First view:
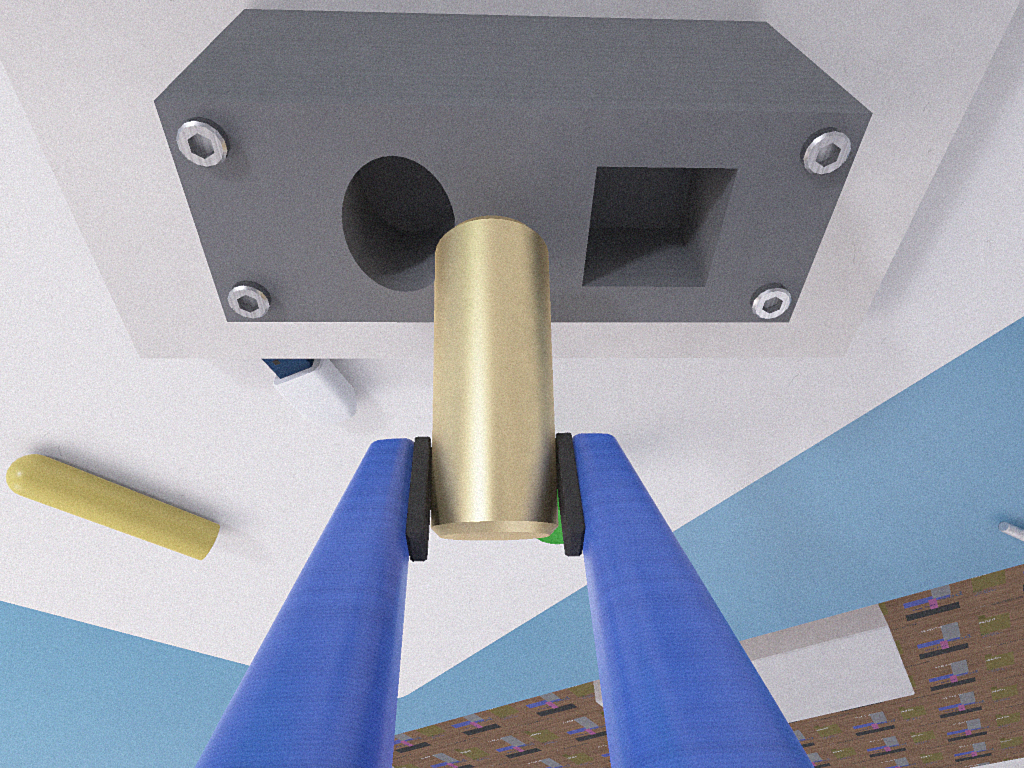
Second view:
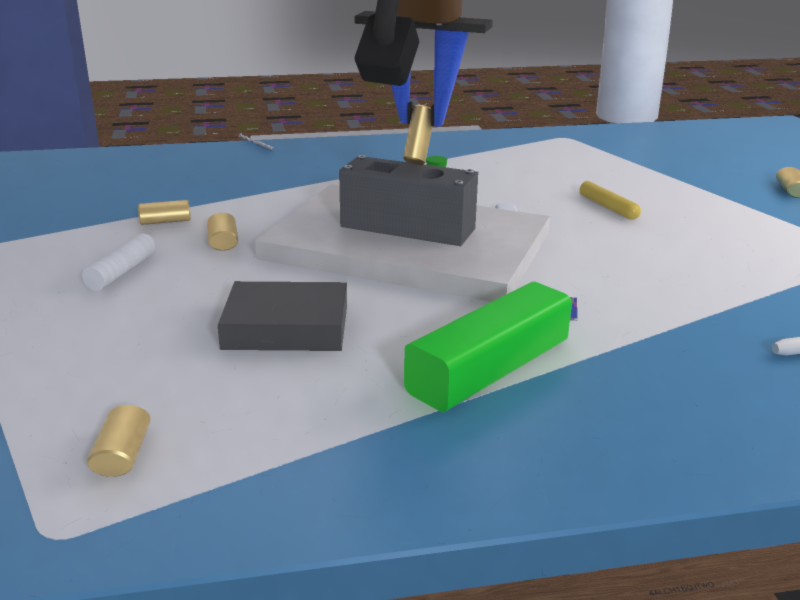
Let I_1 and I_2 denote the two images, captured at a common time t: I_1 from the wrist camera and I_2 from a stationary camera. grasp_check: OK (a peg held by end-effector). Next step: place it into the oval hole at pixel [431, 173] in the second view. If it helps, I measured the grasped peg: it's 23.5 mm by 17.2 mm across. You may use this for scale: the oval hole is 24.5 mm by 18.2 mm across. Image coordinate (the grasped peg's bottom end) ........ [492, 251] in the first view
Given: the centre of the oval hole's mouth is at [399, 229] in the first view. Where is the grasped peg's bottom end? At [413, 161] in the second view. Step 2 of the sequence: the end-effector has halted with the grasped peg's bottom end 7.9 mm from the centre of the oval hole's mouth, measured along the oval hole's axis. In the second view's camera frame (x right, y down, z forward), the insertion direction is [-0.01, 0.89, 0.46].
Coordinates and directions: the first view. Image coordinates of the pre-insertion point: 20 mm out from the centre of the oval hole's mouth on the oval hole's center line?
[387, 302]
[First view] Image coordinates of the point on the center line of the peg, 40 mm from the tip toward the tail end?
[494, 517]
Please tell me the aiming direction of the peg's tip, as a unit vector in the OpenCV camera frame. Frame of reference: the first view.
[-0.02, -0.96, 0.28]
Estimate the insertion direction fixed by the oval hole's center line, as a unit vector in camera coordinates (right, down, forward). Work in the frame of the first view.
[-0.04, -0.68, 0.73]
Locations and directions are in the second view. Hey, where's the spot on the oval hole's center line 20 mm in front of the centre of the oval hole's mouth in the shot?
[432, 148]
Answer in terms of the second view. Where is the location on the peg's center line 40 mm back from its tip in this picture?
[423, 111]
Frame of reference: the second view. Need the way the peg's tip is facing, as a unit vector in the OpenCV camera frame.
[-0.19, 0.98, -0.03]
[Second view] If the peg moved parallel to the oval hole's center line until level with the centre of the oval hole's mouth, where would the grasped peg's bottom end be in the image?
[413, 171]
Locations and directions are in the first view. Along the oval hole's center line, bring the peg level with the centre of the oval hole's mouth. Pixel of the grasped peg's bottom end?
[491, 225]
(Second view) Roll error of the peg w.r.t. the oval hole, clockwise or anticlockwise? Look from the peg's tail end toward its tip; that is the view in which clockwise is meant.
Anticlockwise
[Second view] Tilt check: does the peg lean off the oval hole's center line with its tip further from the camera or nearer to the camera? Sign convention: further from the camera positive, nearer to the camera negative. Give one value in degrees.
-29.4
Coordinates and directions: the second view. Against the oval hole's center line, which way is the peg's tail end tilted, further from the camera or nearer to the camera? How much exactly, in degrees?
Further, 29.4°
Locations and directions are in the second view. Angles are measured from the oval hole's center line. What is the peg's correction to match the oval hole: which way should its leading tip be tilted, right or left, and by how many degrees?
Right, 9.7 degrees
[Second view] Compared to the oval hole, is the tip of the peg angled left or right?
Left.
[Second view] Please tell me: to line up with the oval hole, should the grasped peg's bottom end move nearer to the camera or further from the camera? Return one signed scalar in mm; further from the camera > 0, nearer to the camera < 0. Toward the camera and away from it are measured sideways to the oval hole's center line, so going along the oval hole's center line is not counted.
-4.1
